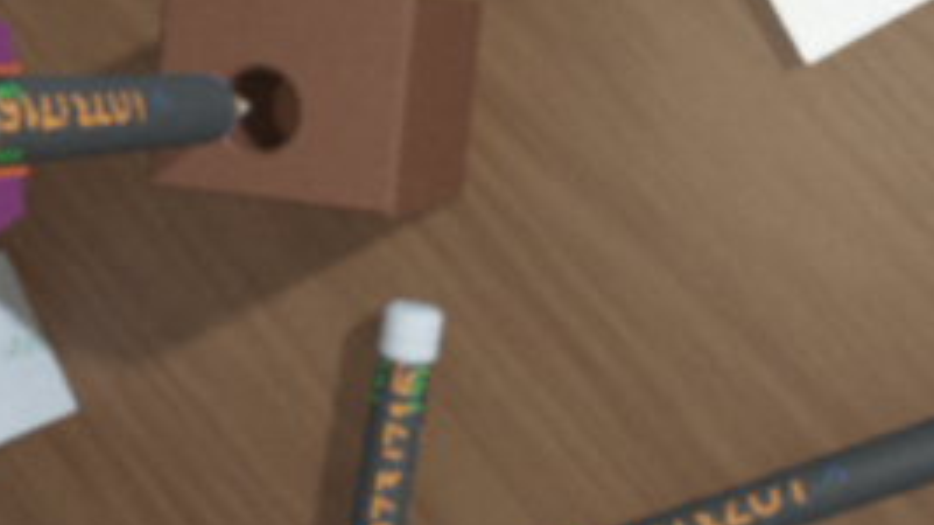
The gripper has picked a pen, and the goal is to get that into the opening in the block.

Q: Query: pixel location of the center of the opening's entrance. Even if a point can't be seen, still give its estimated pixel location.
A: (256, 110)

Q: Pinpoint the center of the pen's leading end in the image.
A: (244, 106)

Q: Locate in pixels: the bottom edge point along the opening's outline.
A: (259, 153)

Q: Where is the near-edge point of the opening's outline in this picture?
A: (296, 108)

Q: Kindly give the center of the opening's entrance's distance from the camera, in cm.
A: 26.4 cm

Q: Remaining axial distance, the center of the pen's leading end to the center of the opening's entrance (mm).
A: 5 mm

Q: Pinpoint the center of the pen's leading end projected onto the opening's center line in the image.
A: (244, 111)

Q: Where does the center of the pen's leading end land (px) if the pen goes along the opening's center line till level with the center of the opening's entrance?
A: (256, 106)

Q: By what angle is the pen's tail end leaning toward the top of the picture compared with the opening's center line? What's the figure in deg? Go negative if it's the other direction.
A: 0

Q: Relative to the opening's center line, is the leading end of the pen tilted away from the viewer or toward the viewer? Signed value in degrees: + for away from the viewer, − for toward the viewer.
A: 0
